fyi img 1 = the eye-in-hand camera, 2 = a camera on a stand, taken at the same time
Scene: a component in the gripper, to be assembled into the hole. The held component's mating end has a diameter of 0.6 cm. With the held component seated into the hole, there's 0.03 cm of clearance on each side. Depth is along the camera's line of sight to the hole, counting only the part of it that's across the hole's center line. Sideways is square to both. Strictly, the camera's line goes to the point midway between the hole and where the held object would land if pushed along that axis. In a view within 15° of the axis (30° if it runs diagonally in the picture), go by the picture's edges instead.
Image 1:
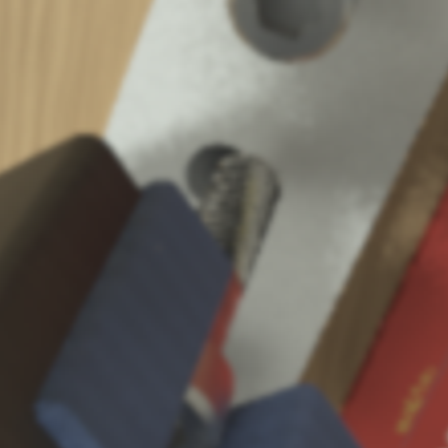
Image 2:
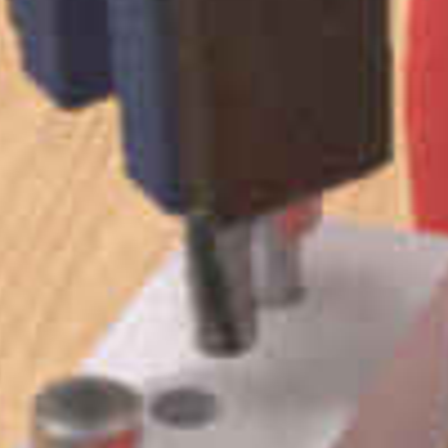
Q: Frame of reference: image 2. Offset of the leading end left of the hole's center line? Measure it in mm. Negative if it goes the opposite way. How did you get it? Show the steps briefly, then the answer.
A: Leading end at [225, 340], hole at [184, 407]
Gap along the axis ≈ 5.4 mm
Pushed straight in, it lands at [225, 394]
Its miss has a component of 40.7 px right
Scale that way ≈ 11.47 px/mm
Offset = 40.7 / 11.47 = 3.5 mm
Final answer: -3.5
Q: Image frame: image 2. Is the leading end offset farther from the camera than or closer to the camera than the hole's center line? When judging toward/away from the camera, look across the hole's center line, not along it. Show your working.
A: Image 2: leading end at [225, 340], hole at [184, 407]
Image 1: leading end at [248, 182], hole at [220, 177]
Let g be the gap along the axis, d the offset away from image 2's camera, and s the offset to the right in image 2
s ≈ 3.6 mm
In image 2 it looks 5.7 mm out along the axis: 0.85 g + 0.52 d = 5.7
In image 1 it looks -0.7 mm out along the axis: 0.45 g - 0.81 d - 0.37 s = -0.7
Solving: g = 5.4 mm, d = 2.2 mm
Final answer: farther
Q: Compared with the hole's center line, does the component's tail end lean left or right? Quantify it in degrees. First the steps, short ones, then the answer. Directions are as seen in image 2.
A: Leading end at [225, 340]
10 mm back along its center line: [218, 244]
If it were straight, that would be at [224, 236]
The difference has a component of 6.0 px left
At about 11.87 px/mm, that's 6.0 / 11.87 = 0.5 mm
Its tail end leans asin(0.5 / 10) = 3° that way, so its leading end points right
Final answer: 3° left
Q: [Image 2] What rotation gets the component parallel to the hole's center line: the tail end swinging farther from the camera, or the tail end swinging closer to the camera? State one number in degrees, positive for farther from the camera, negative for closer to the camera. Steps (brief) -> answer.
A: Leading end at [225, 340]
10 mm back along its center line: [218, 244]
If it were straight, that would be at [224, 236]
The difference has a component of 7.0 px closer to the camera
At about 5.79 px/mm, that's 7.0 / 5.79 = 1.2 mm
Its tail end leans asin(1.2 / 10) = 7° that way, so its leading end points farther from the camera
Final answer: 7
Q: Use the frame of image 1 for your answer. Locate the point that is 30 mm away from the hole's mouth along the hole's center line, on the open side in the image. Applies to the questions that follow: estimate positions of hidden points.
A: [136, 359]
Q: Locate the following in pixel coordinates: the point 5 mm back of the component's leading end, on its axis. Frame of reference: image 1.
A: [235, 214]
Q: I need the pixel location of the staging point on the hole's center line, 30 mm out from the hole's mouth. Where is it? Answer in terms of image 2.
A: [180, 88]
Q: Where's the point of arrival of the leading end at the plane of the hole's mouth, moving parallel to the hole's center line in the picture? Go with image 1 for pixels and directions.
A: [259, 157]
